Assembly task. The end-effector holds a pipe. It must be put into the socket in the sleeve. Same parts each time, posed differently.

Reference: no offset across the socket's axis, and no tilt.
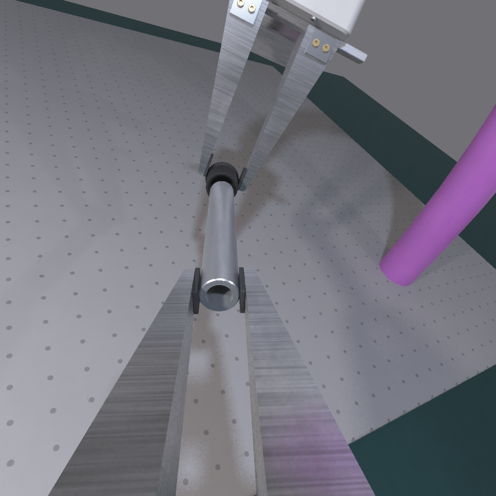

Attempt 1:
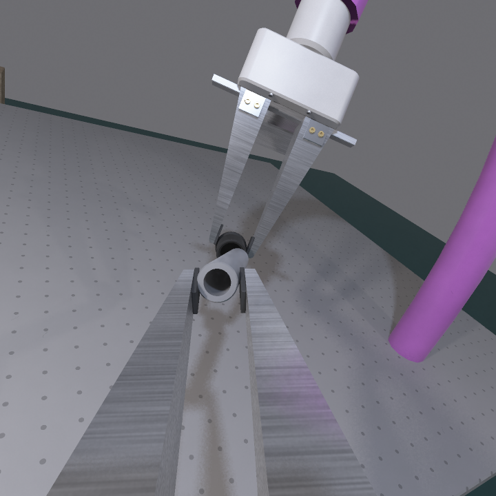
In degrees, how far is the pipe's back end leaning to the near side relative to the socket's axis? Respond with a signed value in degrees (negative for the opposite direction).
13

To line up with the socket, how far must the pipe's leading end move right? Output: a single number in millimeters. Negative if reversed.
-4

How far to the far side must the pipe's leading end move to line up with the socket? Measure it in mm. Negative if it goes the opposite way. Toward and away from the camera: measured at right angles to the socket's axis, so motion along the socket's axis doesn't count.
-2

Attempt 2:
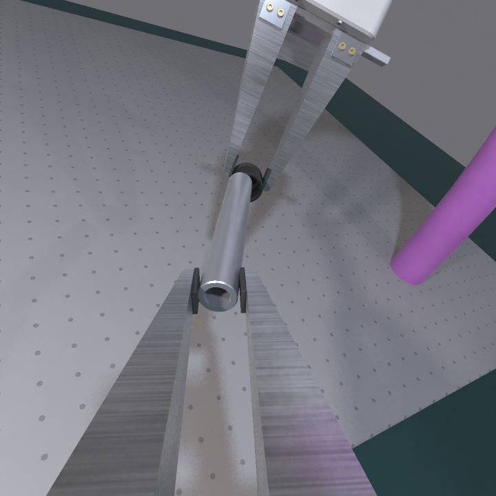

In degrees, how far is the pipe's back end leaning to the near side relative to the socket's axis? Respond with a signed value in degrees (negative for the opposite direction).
-3

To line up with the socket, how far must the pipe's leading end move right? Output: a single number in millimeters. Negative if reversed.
5

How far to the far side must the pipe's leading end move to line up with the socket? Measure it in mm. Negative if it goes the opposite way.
9
